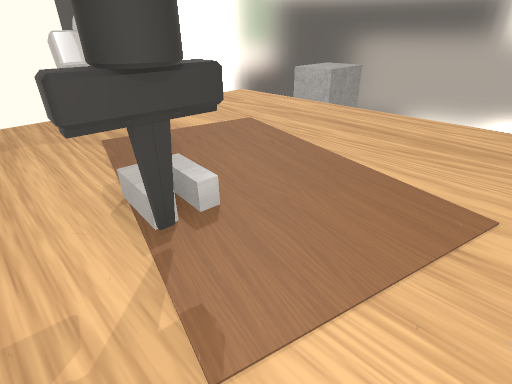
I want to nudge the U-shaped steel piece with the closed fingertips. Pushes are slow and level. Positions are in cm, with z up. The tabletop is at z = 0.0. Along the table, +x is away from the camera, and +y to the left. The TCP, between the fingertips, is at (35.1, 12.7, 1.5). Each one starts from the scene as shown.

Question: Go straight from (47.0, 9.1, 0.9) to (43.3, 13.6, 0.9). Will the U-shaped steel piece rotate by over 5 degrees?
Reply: No.

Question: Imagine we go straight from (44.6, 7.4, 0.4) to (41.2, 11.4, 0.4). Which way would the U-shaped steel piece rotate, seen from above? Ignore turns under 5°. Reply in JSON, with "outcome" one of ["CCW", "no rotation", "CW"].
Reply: {"outcome": "CW"}

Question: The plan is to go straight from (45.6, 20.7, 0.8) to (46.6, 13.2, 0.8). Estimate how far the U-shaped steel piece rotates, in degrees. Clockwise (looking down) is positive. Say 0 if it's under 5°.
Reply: 21

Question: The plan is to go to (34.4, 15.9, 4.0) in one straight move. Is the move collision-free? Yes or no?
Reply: Yes

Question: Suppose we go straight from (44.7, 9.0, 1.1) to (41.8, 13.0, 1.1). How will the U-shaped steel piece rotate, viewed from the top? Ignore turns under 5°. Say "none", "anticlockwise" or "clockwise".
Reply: clockwise

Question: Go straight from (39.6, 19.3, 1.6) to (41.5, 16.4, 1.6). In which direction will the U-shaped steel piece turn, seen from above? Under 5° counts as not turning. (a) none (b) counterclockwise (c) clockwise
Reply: a

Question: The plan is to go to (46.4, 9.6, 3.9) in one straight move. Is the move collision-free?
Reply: No

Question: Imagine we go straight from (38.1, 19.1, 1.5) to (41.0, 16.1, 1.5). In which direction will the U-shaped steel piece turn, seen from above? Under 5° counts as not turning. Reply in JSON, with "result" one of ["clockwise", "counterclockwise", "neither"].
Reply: {"result": "neither"}

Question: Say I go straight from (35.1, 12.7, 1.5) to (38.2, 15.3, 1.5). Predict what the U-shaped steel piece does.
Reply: It slides, and turns clockwise by about 10° (seen from above).

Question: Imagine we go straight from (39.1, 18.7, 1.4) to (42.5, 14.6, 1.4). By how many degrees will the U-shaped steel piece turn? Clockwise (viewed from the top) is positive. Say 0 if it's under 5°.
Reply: 0
